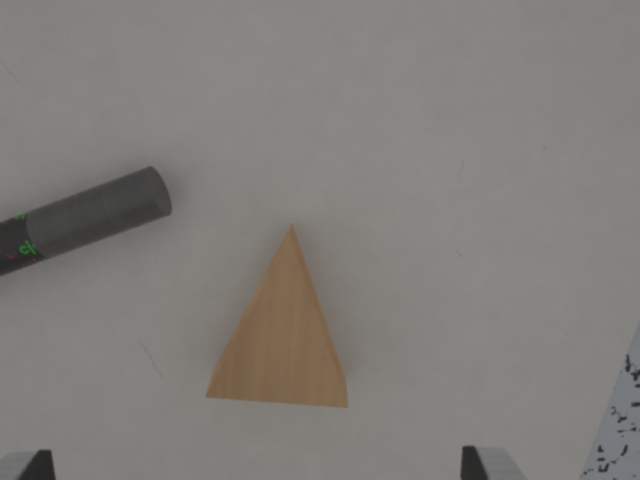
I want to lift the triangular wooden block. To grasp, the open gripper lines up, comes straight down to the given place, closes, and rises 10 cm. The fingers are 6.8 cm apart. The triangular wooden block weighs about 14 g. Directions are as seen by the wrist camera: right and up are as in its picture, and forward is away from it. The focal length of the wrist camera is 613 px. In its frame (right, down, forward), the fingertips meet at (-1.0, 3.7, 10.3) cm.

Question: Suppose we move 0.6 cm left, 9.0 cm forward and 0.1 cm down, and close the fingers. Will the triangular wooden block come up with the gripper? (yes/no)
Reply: no

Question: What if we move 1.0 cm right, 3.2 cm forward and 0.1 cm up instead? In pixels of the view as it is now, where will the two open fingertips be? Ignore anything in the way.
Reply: (163, 404) and (473, 401)

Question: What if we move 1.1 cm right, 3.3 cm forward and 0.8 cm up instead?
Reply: (168, 373) and (474, 371)
